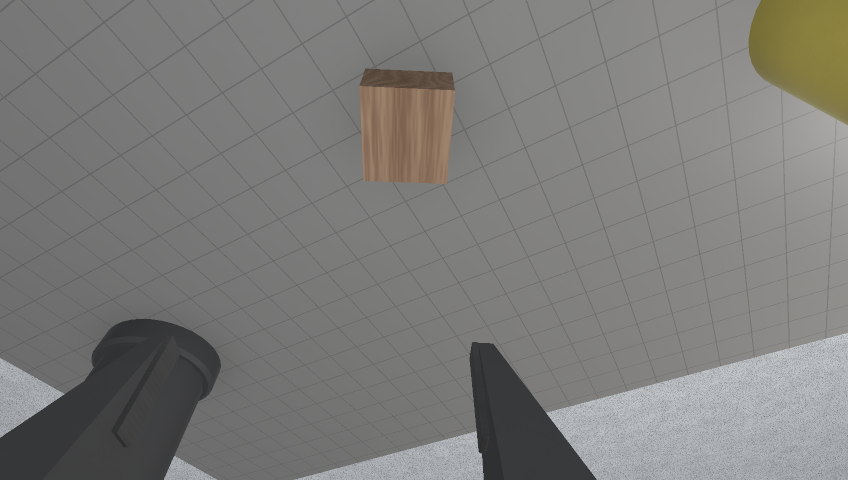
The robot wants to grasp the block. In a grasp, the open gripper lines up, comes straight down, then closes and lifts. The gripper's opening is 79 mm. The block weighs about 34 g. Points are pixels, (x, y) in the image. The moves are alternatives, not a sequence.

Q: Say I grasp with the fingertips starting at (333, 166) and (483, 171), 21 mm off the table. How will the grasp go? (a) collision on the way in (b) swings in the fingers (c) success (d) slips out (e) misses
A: c

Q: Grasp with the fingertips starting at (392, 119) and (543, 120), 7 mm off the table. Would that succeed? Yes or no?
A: No

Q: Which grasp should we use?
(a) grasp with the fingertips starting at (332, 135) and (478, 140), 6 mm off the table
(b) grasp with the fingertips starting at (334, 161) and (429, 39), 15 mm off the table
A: (a)

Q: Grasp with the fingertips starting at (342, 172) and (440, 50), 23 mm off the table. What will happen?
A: It slips out as the fingers close.

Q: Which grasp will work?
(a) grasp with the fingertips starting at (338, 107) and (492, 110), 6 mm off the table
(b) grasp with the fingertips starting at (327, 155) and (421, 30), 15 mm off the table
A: (a)

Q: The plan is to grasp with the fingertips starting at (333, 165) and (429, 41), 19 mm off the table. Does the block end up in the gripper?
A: No.

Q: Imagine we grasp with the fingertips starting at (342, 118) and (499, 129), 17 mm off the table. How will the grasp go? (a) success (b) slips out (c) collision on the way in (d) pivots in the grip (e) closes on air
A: a

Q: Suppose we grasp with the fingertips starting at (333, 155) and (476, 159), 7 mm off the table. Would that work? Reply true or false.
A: true

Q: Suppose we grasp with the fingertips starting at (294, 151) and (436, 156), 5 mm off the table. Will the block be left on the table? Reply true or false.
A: true
